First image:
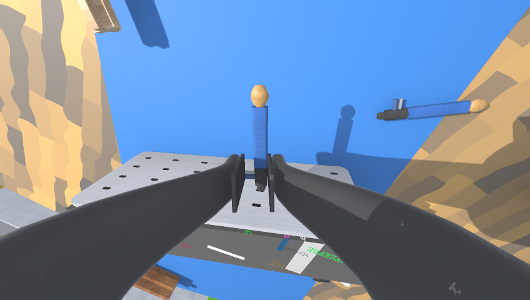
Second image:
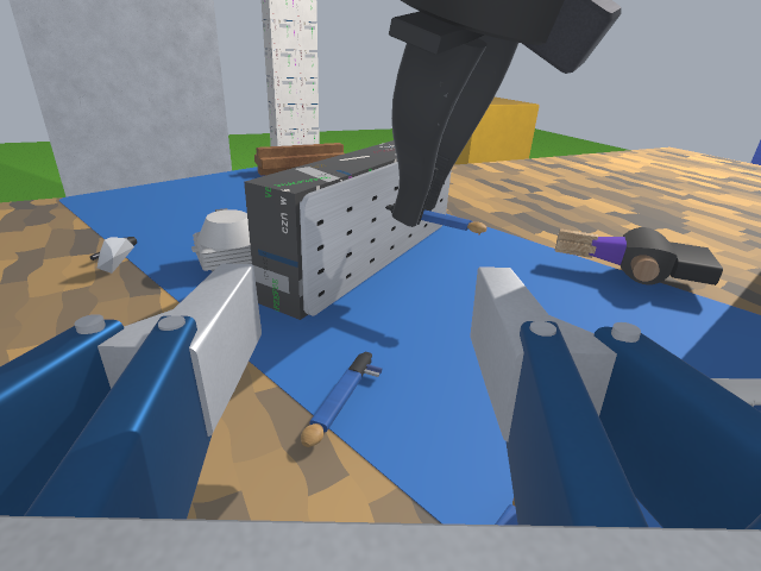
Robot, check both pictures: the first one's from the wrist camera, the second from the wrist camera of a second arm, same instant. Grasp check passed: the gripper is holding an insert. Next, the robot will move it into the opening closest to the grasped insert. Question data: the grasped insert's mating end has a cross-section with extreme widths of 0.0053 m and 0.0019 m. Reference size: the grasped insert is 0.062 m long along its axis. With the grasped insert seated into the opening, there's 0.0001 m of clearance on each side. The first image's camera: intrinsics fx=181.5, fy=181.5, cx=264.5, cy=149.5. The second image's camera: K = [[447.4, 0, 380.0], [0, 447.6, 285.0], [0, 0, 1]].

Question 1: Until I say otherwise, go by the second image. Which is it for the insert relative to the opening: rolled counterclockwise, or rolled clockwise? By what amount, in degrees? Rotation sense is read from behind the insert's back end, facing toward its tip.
Unclear from this view: probably between 15 degrees clockwise and 17 degrees counterclockwise. A closer look or another angle would help.
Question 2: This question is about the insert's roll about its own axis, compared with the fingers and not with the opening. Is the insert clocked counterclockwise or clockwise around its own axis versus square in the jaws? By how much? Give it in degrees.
Unclear from this view: somewhere between 30 degrees clockwise and 3 degrees counterclockwise. I'd look again from closer, or from another side.
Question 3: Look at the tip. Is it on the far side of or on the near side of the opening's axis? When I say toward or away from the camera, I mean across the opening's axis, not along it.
Near side
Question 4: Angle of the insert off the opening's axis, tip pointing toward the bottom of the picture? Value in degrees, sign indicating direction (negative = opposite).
0
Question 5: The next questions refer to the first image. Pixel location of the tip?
x=261, y=190
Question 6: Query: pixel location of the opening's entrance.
x=256, y=205
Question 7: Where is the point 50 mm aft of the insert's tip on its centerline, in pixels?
x=259, y=110
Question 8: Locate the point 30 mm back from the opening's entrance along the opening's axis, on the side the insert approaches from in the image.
x=255, y=165
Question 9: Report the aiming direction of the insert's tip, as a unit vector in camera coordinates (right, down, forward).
[0.00, 0.88, 0.48]
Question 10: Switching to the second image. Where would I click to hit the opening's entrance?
x=374, y=198
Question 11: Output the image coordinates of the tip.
x=386, y=206
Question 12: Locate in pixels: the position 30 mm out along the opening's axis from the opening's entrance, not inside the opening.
x=418, y=207
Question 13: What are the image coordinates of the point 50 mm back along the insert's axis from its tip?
x=465, y=224
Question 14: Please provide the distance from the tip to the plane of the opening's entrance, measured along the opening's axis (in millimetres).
10 mm
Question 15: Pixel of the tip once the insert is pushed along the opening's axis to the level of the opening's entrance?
x=372, y=203
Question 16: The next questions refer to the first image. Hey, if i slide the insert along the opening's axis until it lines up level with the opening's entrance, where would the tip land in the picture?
x=261, y=202
